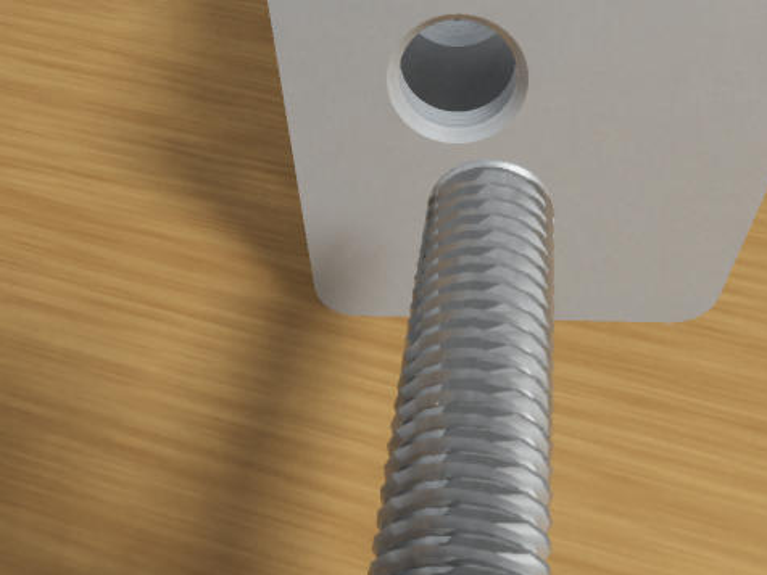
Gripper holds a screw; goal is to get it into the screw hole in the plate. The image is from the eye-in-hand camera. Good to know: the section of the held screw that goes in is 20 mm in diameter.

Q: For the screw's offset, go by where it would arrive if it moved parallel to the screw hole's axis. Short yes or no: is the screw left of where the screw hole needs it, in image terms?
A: No
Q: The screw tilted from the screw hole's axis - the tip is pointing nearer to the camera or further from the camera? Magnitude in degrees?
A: 1 degree further
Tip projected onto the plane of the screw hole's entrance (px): [485, 88]
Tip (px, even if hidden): [490, 208]
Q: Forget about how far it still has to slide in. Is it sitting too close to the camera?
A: No
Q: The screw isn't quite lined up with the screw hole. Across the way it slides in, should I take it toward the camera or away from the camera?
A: toward
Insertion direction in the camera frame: [0.00, -0.81, 0.59]
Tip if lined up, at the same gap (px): [457, 204]
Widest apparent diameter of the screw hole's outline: 119 px
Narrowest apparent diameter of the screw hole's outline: 108 px
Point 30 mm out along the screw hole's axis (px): [457, 193]
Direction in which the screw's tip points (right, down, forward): [0.09, -0.79, 0.60]
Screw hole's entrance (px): [457, 83]
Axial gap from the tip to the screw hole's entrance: 32.4 mm
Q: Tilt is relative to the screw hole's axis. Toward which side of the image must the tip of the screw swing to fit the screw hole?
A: Left
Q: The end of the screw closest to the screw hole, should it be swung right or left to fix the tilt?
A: It should be swung left.
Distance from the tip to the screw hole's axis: 5.2 mm
